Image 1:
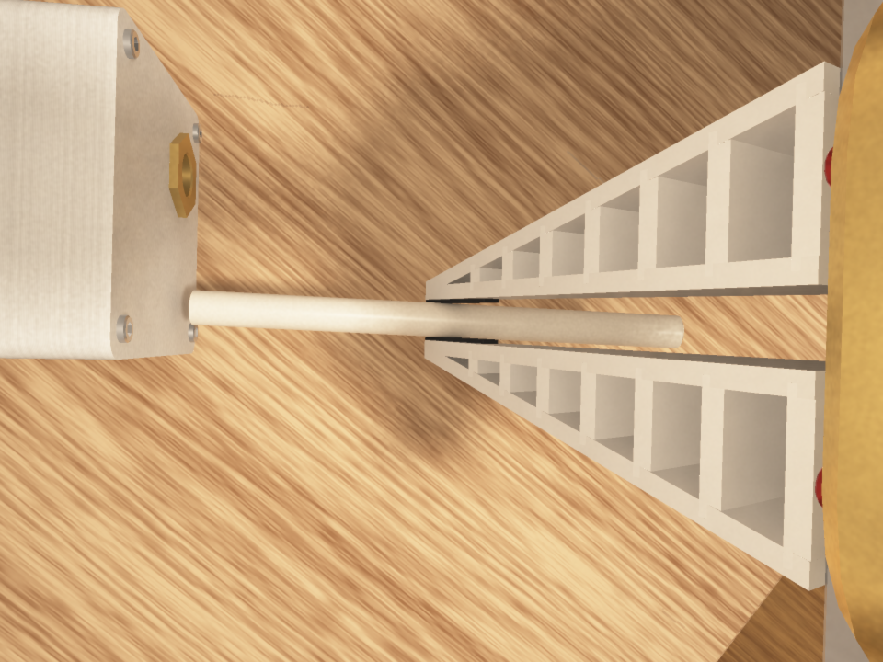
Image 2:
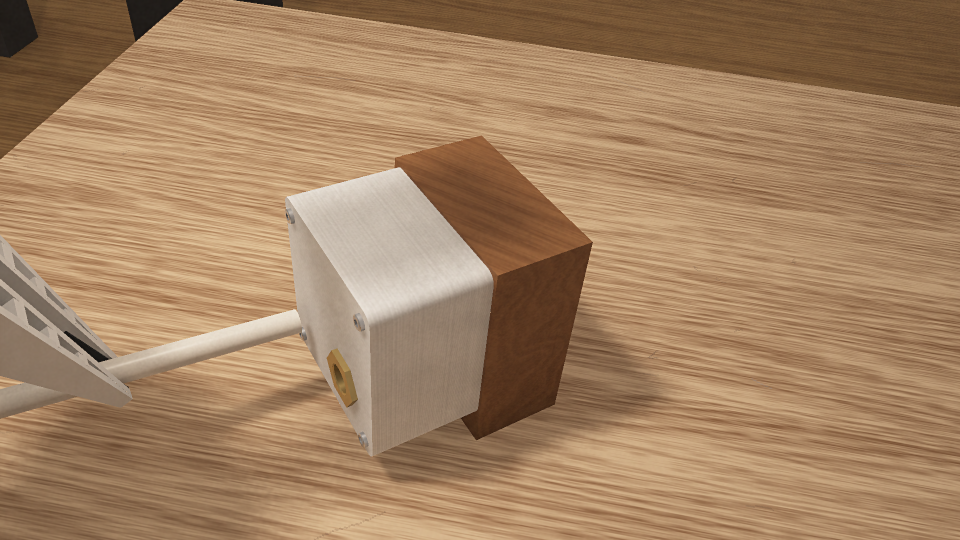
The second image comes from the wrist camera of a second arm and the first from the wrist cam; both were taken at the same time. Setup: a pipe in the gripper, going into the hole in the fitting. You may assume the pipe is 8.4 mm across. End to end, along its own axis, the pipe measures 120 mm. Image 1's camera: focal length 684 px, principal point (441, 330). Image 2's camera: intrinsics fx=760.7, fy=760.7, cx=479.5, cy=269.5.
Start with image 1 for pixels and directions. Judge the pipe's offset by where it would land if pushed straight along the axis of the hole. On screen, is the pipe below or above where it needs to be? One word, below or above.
below
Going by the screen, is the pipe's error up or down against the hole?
The error is down on the screen.
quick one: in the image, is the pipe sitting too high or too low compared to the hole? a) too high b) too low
b
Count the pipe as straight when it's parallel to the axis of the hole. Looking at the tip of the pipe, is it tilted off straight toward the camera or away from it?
Away
